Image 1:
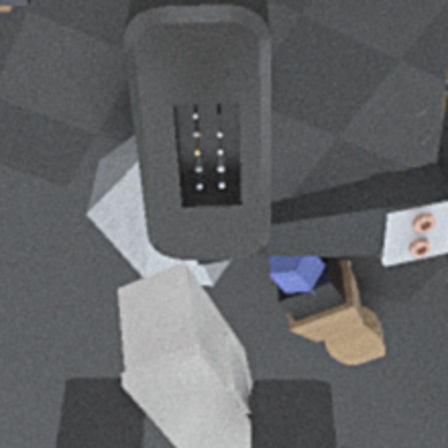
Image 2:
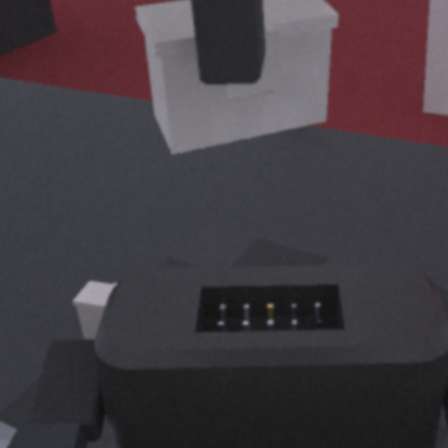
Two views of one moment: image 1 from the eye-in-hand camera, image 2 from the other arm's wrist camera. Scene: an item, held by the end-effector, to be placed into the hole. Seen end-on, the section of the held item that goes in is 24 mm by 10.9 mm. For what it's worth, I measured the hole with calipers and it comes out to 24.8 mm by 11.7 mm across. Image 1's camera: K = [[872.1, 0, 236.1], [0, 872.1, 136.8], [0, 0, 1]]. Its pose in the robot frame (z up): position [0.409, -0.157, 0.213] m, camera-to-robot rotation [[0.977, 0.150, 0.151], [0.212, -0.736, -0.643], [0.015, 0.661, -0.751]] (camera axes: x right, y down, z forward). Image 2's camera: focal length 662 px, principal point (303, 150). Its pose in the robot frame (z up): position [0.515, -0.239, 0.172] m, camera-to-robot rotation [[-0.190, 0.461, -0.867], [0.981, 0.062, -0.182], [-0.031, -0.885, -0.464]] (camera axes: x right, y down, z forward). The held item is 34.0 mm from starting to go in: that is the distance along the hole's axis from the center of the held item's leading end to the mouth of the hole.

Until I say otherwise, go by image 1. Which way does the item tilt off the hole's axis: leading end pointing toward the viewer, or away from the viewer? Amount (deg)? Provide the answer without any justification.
away, 1°
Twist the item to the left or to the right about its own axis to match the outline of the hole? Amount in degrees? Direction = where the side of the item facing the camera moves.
right, 21°
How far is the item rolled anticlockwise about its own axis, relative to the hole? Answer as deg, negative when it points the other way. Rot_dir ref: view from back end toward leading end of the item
21
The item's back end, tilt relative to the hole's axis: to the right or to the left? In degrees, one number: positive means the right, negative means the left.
9
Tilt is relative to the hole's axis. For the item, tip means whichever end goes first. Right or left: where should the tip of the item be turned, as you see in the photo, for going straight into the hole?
right
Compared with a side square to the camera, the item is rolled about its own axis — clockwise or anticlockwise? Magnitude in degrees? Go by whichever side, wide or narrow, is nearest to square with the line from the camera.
anticlockwise, 18°
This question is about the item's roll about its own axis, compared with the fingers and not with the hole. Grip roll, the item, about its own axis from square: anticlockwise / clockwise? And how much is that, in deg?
anticlockwise, 25°
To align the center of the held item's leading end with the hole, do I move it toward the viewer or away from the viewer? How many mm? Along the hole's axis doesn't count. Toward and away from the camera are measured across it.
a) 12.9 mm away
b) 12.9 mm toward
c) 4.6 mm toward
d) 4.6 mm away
c
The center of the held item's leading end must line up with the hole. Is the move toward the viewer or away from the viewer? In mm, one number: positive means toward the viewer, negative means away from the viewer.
4.6
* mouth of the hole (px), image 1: (208, 157)
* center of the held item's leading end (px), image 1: (184, 319)
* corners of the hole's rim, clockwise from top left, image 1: (172, 104), (239, 102), (241, 205), (181, 207)
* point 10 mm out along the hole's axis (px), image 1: (208, 194)
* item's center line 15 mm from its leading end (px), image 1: (196, 399)
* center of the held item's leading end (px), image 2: (240, 119)
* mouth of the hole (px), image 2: (270, 307)
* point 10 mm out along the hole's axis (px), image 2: (269, 260)
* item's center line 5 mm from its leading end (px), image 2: (239, 91)
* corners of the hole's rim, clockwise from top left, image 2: (201, 286), (338, 284), (344, 329), (194, 332)
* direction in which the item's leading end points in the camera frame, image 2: [-0.03, 0.80, 0.59]
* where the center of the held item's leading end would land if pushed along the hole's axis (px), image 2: (246, 292)
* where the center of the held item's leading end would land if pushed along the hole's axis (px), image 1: (189, 175)
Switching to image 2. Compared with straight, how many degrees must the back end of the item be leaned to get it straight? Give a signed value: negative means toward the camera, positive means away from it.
+9°
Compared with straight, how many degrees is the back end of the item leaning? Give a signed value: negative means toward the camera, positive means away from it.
-9°
